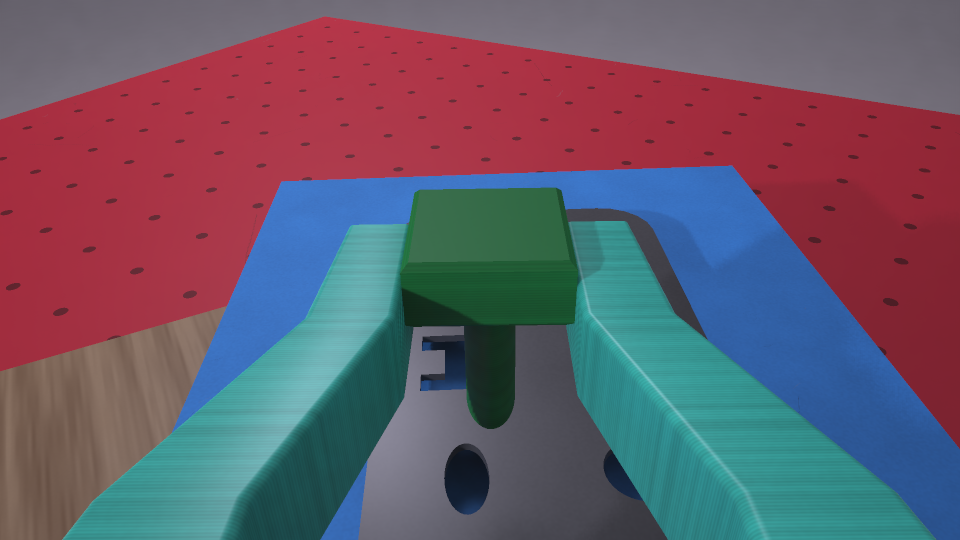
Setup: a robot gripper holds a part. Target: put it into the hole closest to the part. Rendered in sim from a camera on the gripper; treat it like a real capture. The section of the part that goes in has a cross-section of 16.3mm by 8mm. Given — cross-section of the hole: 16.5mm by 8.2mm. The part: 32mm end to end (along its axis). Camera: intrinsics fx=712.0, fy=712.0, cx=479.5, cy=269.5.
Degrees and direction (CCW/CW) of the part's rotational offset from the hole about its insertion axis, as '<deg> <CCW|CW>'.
2.5 CW
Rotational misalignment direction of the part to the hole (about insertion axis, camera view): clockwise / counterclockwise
clockwise
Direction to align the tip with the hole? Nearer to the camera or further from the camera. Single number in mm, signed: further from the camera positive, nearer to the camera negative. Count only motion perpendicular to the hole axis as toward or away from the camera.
0.9
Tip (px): (490, 393)
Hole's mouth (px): (466, 477)
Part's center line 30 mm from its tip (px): (488, 236)
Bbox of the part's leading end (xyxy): [466, 361, 514, 428]
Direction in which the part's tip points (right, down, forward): [0.02, 0.84, 0.55]
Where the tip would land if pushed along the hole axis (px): (491, 480)
